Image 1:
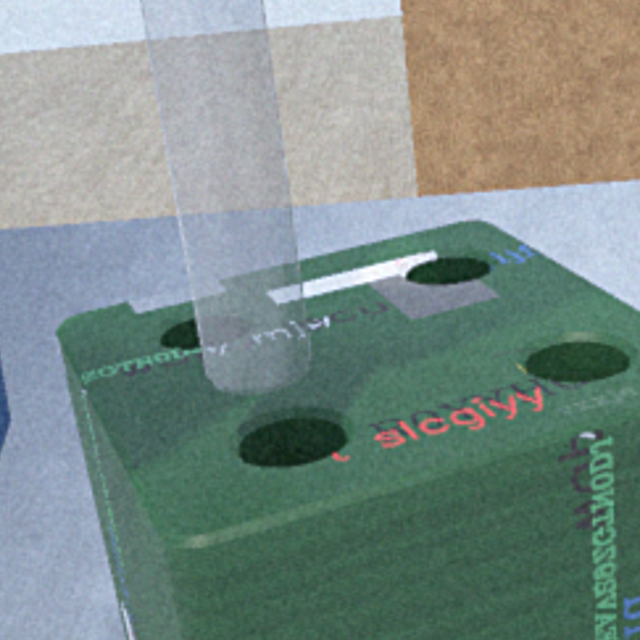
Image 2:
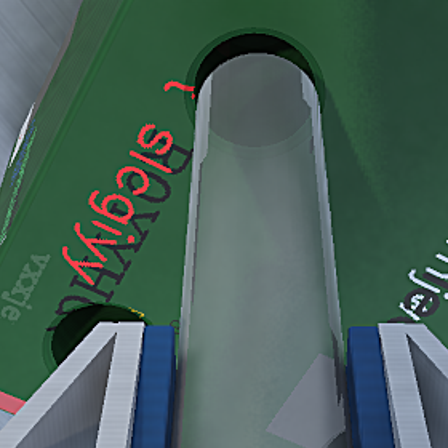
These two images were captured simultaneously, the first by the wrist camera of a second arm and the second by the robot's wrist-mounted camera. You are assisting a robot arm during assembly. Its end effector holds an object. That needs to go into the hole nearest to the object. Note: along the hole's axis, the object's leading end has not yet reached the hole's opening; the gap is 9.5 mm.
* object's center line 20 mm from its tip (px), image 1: (233, 204)
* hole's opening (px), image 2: (254, 95)

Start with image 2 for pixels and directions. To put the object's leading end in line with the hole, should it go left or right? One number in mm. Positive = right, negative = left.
-0.3
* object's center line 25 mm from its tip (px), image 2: (259, 236)
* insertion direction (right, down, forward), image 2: [-0.01, -0.60, 0.80]

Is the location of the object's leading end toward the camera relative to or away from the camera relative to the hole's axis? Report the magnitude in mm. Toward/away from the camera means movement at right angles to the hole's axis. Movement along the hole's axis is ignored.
3.1 mm toward

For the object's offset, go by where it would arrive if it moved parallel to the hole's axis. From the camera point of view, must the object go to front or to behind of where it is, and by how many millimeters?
To behind, 3.1 mm
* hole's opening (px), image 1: (291, 435)
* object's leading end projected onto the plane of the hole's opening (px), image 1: (271, 446)
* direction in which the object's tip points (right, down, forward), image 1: [0.11, 0.89, 0.45]
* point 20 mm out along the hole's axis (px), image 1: (267, 278)
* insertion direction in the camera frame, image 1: [0.11, 0.89, 0.45]
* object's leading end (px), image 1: (260, 372)
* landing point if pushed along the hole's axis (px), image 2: (257, 68)

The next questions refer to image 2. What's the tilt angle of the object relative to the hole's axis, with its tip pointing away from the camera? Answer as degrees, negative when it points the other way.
0
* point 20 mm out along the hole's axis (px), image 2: (255, 185)
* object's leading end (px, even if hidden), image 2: (258, 107)
